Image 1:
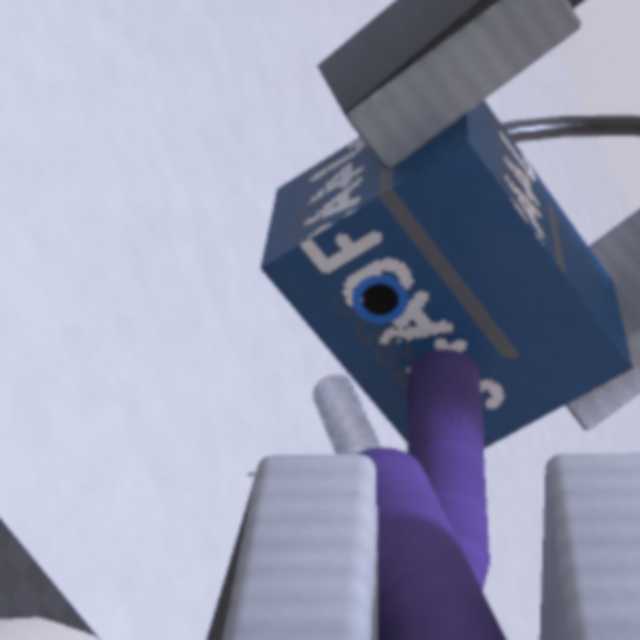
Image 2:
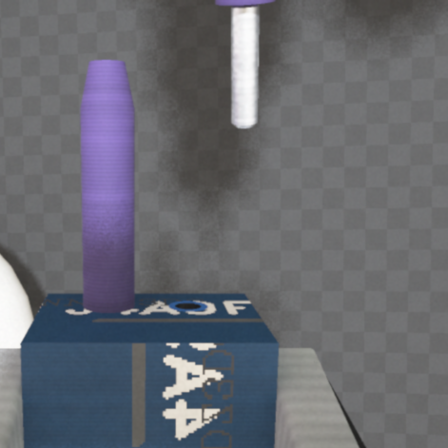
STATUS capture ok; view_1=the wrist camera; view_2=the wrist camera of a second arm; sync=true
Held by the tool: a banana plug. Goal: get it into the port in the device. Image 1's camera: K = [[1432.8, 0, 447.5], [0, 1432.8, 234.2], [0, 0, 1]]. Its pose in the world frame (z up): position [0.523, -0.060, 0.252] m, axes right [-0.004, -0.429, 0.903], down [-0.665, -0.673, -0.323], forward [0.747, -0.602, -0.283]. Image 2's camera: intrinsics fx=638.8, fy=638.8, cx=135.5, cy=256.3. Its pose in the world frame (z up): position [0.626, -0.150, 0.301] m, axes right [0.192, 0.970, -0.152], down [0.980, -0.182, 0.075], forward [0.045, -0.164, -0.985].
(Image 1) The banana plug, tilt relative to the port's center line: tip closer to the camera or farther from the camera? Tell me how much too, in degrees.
7° farther
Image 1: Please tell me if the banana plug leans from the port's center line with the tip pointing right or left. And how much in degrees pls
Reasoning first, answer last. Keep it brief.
Tip at (332, 390)
30 mm back along its center line: (412, 576)
If it were straight, that would be at (308, 616)
The difference has a component of 100.8 px right
At about 13.34 px/mm, that's 100.8 / 13.34 = 7.6 mm
Its back end leans asin(7.6 / 30) = 15° that way, so its tip points left
Answer: 15° left
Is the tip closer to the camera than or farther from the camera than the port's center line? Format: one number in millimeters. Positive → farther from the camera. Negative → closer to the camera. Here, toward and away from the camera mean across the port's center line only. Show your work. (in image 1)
Image 1: tip at (332, 390), port at (380, 299)
Image 2: tip at (244, 125), port at (188, 306)
Let g be the gap along the axis, d the offset away from image 1's camera, and s the offset to the right in image 1
s ≈ -4.2 mm
In image 1 it looks 8.7 mm out along the axis: 0.51 g + 0.86 d + 0.02 s = 8.7
In image 2 it looks 28.2 mm out along the axis: 0.97 g + 0.15 d - 0.21 s = 28.2
Solving: g = 29.3 mm, d = -7.1 mm
Answer: -7.1
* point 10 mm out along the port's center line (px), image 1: (377, 346)
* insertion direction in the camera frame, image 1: [-0.01, -0.47, 0.88]
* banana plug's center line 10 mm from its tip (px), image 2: (244, 59)
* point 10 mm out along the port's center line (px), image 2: (189, 247)
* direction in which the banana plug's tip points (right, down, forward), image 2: [0.07, 0.89, 0.44]
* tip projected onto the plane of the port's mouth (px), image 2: (238, 308)
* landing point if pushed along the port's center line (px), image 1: (347, 241)
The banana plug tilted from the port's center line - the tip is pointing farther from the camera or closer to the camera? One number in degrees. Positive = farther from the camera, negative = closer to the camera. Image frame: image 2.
16
